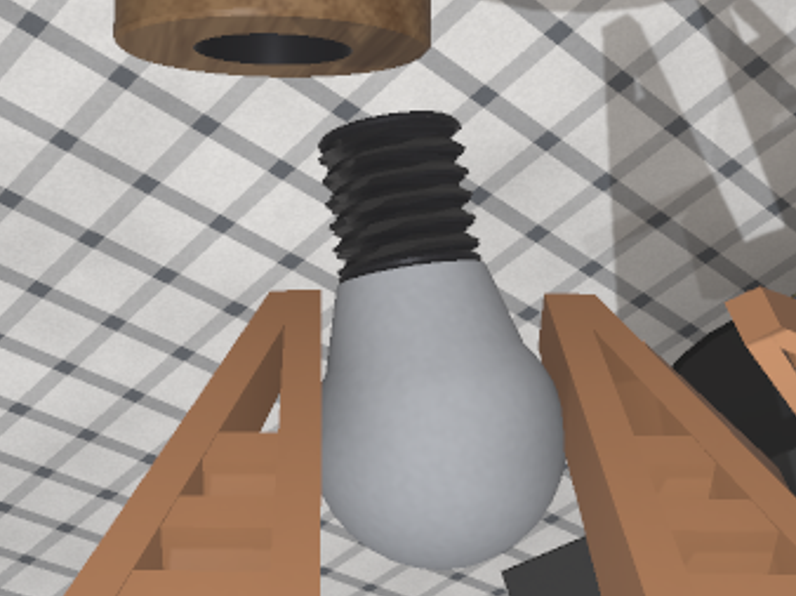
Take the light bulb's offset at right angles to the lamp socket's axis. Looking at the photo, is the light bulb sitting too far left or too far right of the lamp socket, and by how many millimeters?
Too far right, 9.3 mm

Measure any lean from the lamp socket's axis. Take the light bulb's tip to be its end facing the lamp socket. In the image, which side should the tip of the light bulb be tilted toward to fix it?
Right

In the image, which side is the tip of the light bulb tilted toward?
Left

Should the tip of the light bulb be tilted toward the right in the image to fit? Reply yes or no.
yes

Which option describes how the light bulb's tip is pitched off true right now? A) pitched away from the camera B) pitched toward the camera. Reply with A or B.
A

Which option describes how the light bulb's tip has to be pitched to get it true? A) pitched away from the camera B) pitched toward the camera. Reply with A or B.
B
